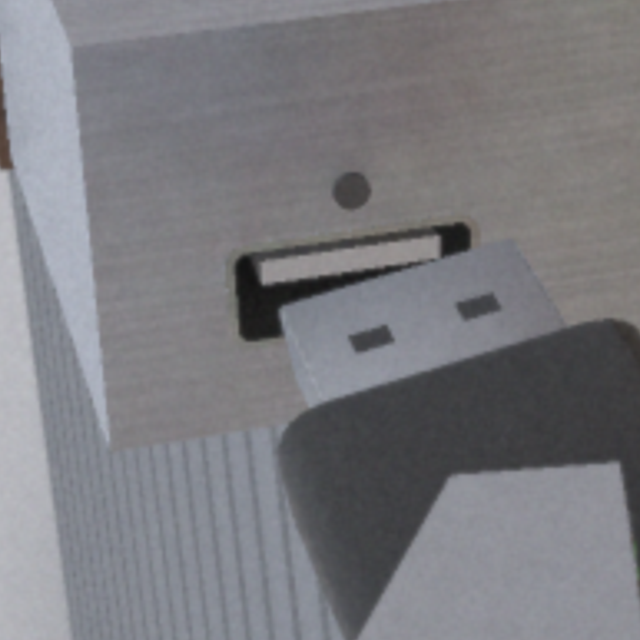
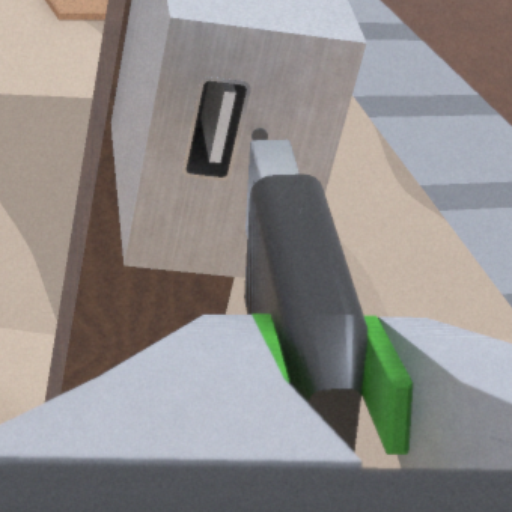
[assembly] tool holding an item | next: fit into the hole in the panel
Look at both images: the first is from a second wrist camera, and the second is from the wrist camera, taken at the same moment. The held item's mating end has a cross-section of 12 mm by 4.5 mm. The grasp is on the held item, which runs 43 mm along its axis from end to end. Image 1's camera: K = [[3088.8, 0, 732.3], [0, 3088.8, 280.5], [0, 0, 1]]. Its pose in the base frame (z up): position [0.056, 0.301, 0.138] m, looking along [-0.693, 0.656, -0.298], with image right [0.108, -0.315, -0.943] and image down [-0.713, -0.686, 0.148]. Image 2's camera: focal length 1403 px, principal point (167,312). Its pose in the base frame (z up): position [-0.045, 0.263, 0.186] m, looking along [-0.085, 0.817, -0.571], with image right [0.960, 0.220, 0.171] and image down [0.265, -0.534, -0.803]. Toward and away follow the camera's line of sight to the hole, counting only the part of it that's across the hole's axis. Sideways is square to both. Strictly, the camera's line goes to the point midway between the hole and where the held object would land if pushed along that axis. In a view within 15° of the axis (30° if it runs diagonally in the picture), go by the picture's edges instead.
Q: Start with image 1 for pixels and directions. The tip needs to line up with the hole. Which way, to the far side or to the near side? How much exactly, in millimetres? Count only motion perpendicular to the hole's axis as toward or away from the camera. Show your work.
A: Image 1: tip at (404,308), hole at (355,281)
Image 2: tip at (267,185), hole at (215,130)
Let g be the gap along the axis, d the offset away from image 1's camera, and s the offset to the right in image 1
s ≈ 1.6 mm
In image 1 it looks 2.3 mm out along the axis: 0.5 g + 0.87 d - 0.01 s = 2.3
In image 2 it looks 4.4 mm across the axis (right is positive): -1.0 d = 4.4
Solving: g = 12.3 mm, d = -4.4 mm
So: Far side, 4.4 mm
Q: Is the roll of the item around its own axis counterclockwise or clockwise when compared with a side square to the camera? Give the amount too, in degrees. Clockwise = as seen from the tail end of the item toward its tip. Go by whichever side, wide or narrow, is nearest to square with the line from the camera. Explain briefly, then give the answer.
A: Across its tip, its midline runs from (286,344) to (521,273)
Square to the camera, that would run from (296,367) to (512,250)
So it's rolled about 13° clockwise
So: Clockwise, 13 degrees
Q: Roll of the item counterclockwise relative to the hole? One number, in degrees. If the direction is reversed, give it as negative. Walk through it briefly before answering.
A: Across its tip, its midline runs from (286,344) to (521,273)
Matched to the hole, that would run from (284,327) to (522,290)
So it's rolled about 9° counterclockwise
So: 9
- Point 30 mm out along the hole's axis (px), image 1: (509,577)
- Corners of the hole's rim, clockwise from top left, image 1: (232,254), (470,220), (473,307), (239,343)
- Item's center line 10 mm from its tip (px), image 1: (457,406)
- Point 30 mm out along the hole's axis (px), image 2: (245,270)
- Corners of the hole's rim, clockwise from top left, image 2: (204,79), (247,85), (226,178), (185,173)
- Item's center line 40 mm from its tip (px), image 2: (325,412)
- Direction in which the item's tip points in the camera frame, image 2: [-0.08, -0.59, 0.81]
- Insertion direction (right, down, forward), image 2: [-0.08, -0.59, 0.81]
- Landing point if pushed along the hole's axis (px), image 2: (253,133)
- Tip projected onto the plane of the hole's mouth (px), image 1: (347,203)
